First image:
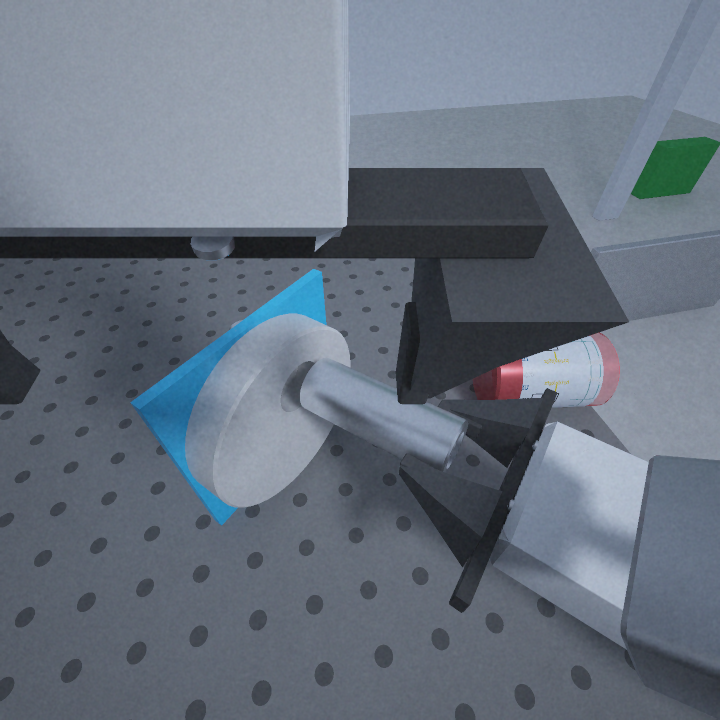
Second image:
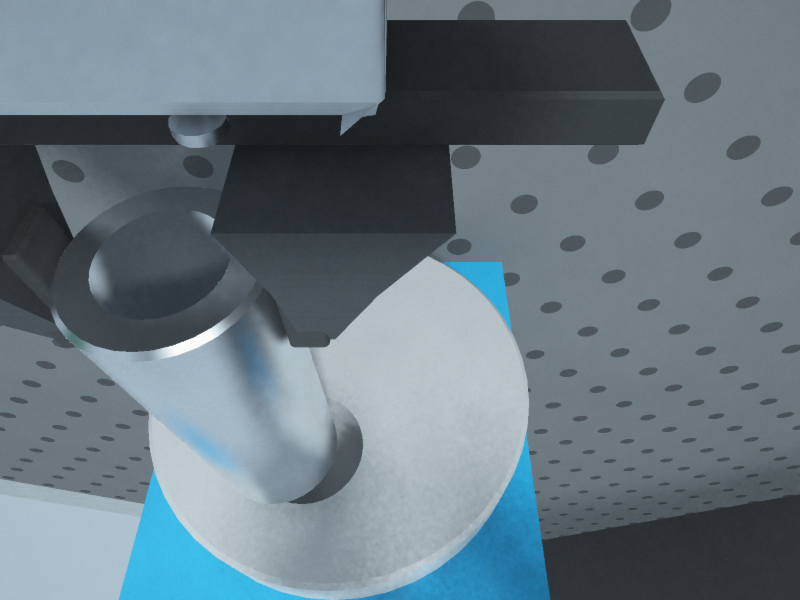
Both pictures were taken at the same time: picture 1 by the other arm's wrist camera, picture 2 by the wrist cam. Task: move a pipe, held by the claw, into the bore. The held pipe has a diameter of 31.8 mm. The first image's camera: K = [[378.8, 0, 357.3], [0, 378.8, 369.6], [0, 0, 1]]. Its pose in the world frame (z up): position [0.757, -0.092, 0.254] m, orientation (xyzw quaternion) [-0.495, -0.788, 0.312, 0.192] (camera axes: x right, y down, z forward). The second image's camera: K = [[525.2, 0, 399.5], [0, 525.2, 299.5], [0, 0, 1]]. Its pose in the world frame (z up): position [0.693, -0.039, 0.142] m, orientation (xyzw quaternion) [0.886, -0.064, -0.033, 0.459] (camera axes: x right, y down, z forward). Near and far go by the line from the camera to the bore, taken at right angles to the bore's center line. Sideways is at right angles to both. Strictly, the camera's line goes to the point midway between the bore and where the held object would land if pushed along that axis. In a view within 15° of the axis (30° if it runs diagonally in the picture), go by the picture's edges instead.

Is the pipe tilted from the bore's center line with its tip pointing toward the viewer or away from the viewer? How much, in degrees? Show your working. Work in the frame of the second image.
If it were straight, the pipe would be seen about 23° from end-on
It's seen about 22° from end-on
Its tail end leans 23 - 22 = 1° toward the viewer, so its tip points away from the viewer
Answer: away, 1°
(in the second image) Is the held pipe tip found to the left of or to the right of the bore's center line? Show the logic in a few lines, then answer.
Tip at [280, 444], bore at [307, 446]
Gap along the axis ≈ 8.3 mm
Pushed straight in, it lands at [285, 454]
Its miss has a component of 23.6 px to the left
Scale that way ≈ 3.57 px/mm
Offset = 23.6 / 3.57 = 6.6 mm
Answer: left
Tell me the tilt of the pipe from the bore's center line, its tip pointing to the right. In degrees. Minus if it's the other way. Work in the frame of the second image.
2
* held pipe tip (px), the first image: [317, 383]
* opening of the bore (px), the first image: [300, 386]
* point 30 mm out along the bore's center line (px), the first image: [342, 410]
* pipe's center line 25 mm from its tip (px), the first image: [354, 401]
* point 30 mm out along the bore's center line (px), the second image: [290, 404]
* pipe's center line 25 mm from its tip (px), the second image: [258, 410]
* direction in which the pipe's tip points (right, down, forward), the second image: [0.02, 0.55, 0.84]
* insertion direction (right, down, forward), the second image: [0.00, 0.58, 0.82]
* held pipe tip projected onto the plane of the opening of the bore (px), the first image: [306, 377]
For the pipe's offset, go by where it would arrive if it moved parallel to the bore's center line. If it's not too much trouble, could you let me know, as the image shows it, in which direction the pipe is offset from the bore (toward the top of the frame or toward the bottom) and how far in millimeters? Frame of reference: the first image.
Toward the top of the frame, 6.6 mm
